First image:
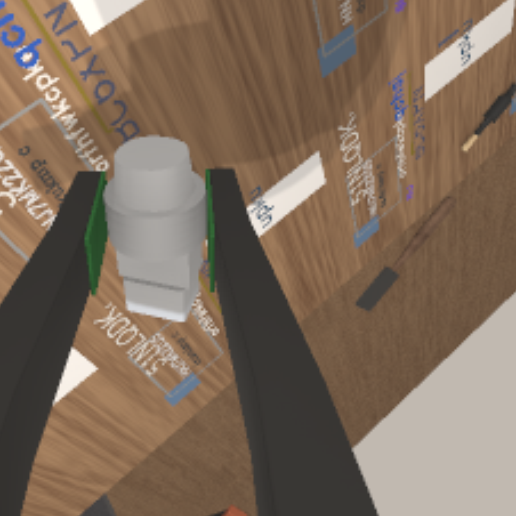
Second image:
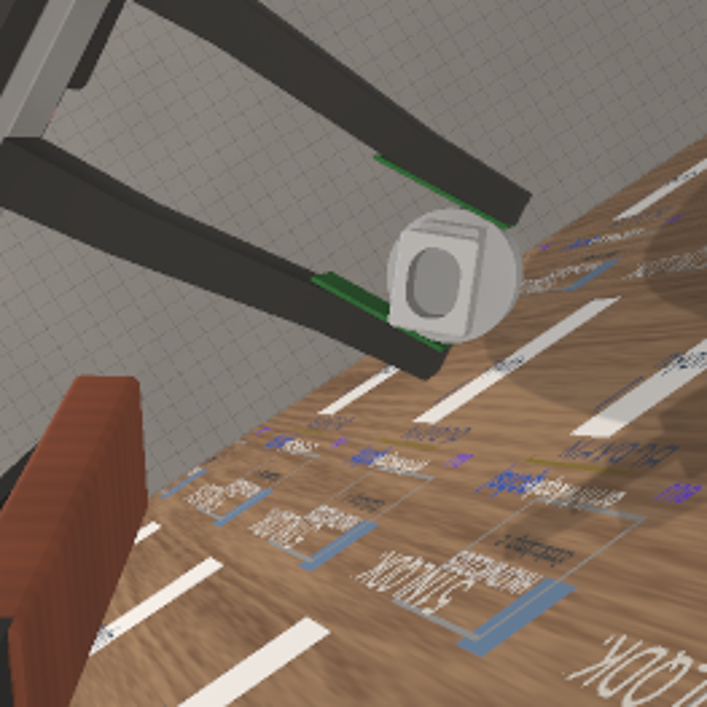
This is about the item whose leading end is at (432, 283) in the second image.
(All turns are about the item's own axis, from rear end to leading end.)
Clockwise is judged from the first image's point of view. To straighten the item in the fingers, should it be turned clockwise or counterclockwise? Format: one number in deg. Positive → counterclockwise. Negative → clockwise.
19
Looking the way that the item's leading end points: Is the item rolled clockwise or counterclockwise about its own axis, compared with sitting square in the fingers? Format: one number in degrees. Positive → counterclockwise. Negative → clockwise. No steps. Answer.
-19
